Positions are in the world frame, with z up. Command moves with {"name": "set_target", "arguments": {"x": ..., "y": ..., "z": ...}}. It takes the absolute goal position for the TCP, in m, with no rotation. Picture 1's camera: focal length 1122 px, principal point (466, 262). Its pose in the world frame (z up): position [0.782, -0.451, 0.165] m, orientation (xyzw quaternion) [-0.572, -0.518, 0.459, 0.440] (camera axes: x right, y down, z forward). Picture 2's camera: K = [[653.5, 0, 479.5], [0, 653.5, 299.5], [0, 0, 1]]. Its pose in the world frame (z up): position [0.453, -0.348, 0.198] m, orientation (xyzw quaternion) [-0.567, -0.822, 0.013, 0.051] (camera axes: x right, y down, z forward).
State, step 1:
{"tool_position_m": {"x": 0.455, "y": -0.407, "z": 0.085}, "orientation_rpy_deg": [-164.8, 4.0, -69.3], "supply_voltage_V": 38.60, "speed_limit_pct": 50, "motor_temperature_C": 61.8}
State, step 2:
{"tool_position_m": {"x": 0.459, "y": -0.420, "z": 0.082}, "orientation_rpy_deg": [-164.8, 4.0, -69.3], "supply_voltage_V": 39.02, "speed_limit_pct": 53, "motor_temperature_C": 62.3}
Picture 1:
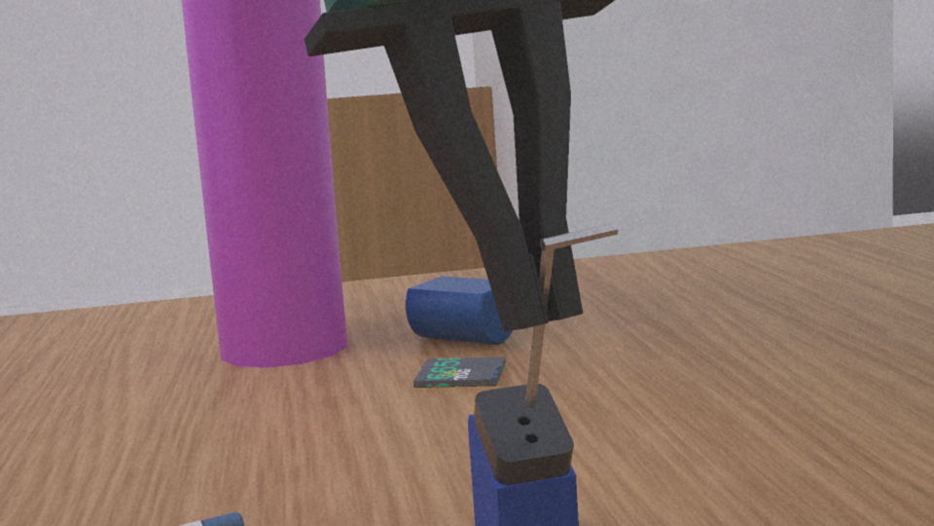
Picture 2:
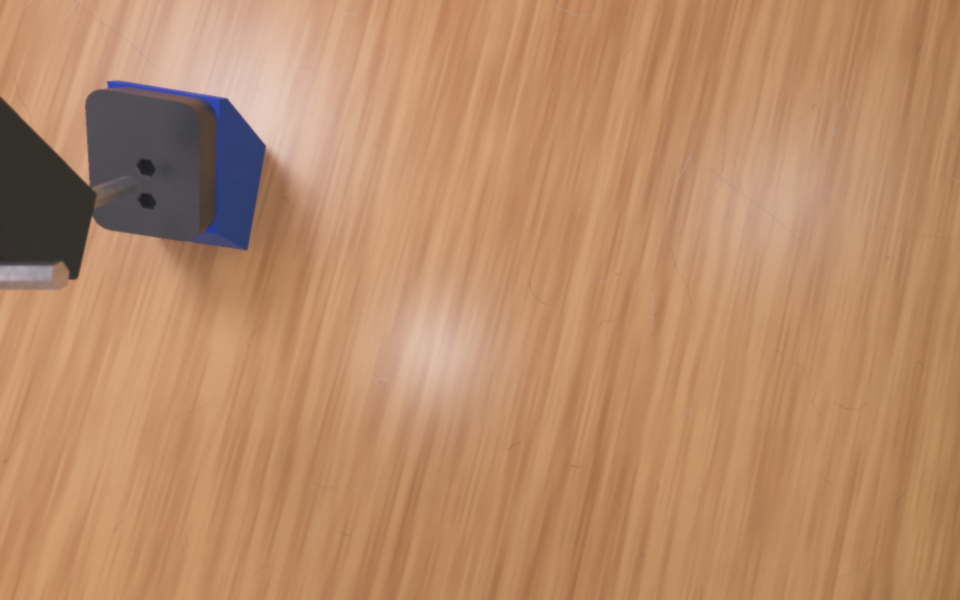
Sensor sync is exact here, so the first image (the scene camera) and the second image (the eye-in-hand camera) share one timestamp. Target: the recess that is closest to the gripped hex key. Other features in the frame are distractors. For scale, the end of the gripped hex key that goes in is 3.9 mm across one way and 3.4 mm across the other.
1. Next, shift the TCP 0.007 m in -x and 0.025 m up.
{"name": "set_target", "arguments": {"x": 0.452, "y": -0.420, "z": 0.107}}
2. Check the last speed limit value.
53%
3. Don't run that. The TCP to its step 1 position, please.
{"name": "set_target", "arguments": {"x": 0.455, "y": -0.407, "z": 0.085}}
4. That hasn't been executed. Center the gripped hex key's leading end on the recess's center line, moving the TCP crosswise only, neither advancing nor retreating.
{"name": "set_target", "arguments": {"x": 0.458, "y": -0.421, "z": 0.083}}
